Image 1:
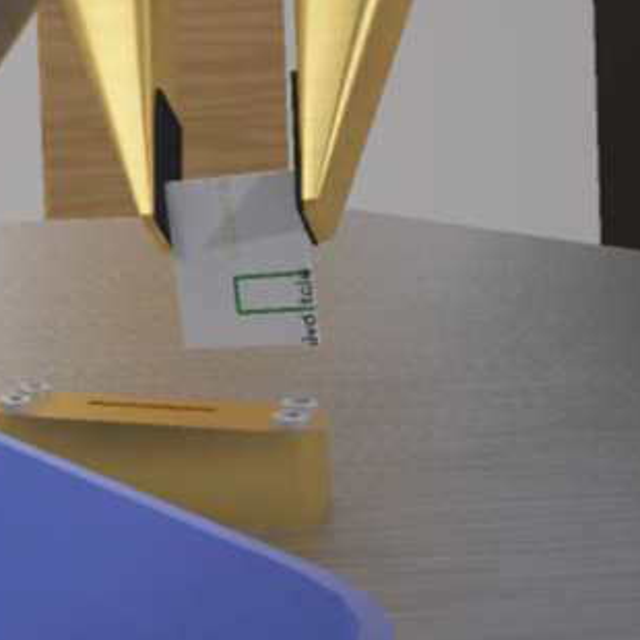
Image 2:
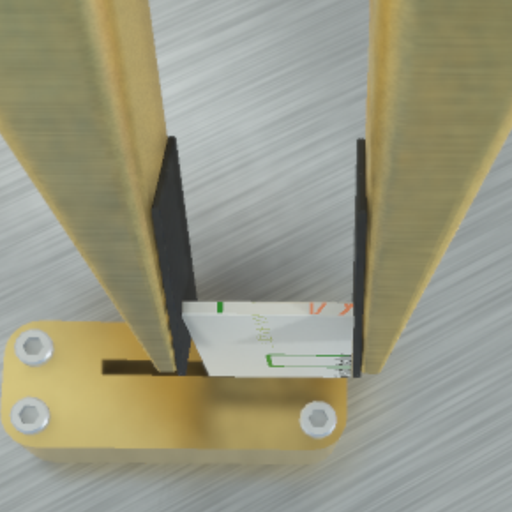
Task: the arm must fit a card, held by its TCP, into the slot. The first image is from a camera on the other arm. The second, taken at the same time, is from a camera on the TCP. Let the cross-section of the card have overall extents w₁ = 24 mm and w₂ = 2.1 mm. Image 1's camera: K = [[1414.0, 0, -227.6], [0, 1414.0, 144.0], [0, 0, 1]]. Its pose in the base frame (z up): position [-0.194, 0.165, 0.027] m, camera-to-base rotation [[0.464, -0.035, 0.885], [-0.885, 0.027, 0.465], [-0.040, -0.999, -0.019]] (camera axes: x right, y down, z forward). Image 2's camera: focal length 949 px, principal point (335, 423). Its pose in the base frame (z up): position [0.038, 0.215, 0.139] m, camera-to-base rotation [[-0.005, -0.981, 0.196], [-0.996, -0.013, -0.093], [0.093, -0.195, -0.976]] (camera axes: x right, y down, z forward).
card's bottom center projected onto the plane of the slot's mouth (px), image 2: (277, 388)
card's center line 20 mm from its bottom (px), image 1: (238, 240)
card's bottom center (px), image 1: (251, 347)
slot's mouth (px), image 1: (150, 406)
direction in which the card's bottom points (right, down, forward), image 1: [0.11, 0.99, -0.04]

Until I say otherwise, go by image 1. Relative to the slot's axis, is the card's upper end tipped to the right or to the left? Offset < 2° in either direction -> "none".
left

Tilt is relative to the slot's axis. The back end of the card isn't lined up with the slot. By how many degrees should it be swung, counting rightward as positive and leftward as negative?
+5°

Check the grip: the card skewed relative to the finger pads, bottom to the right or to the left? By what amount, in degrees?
0°

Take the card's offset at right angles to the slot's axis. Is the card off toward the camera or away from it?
toward

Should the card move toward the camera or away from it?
away
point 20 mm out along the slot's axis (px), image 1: (147, 304)

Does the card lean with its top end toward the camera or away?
away

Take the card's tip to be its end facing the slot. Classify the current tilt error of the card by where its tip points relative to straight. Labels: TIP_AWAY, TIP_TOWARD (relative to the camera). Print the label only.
TIP_TOWARD
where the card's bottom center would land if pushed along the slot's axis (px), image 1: (253, 416)
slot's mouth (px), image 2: (170, 368)
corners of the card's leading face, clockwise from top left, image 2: (210, 364), (350, 366), (350, 377), (210, 376)
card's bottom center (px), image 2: (280, 371)
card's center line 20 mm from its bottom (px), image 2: (273, 335)

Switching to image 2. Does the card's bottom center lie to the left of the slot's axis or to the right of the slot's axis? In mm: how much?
19.8 mm right

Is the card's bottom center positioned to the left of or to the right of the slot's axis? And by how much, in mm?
19.8 mm right

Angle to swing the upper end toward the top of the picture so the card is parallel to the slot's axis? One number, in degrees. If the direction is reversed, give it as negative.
-1
